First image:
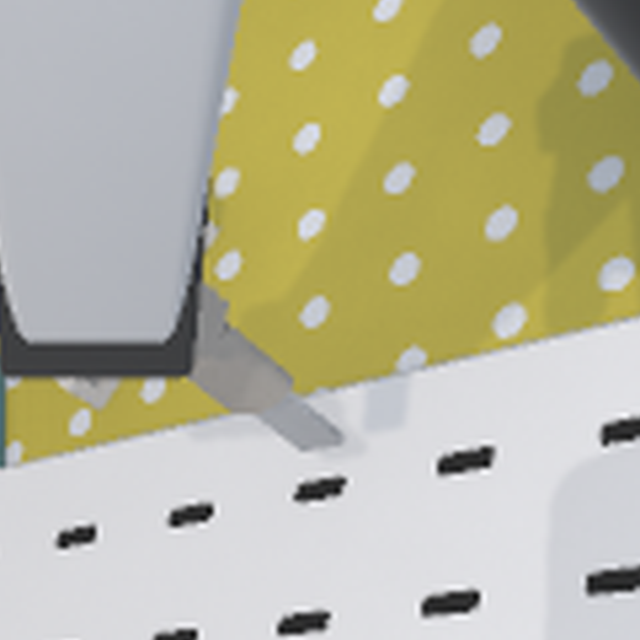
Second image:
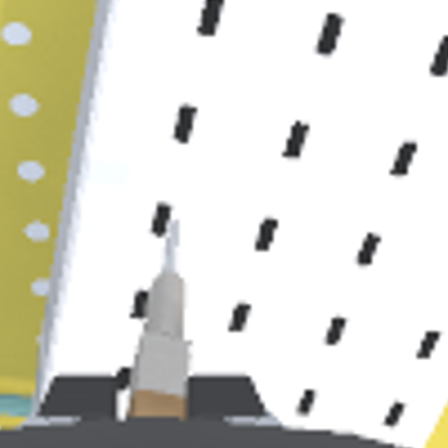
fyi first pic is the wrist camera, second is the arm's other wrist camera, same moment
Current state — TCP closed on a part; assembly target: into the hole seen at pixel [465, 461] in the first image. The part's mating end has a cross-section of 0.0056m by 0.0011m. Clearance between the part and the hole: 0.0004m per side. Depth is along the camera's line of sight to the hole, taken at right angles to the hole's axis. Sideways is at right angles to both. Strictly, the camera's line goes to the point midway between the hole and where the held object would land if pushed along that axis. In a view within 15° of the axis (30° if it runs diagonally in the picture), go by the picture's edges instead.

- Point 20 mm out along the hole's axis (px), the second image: (183, 223)
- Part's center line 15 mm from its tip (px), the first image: (239, 376)
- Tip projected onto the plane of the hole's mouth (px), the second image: (173, 181)
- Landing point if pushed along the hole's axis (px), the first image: (377, 481)
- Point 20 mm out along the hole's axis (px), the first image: (360, 381)
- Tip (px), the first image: (323, 443)
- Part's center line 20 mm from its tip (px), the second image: (162, 339)
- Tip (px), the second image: (172, 232)

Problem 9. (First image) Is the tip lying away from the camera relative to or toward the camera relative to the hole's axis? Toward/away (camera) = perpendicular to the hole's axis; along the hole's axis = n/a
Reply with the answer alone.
Away

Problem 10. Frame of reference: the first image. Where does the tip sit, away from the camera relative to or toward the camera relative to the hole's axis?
Away
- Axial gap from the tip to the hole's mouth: 10.4 mm
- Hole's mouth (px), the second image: (184, 123)

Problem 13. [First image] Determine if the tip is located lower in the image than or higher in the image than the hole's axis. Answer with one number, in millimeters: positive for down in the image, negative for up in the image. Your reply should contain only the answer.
7.0
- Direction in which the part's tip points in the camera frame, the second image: [0.07, -0.79, 0.61]

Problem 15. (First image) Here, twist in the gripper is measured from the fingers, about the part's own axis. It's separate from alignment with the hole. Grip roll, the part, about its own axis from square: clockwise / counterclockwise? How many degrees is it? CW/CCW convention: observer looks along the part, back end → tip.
Unclear from this view: somewhere between 17° clockwise and 12° counterclockwise. A closer look or another angle would help.

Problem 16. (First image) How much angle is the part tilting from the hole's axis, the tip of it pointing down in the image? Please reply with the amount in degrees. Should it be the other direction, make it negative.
2

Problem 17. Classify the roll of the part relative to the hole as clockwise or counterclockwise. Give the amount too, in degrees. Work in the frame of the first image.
Hard to tell from this view: probably between 27° clockwise and 2° counterclockwise. A closer look or another angle would help.

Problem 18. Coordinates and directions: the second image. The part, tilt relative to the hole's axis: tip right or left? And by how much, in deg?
3° right

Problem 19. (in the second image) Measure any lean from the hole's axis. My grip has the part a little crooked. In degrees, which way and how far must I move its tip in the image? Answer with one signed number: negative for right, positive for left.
3°
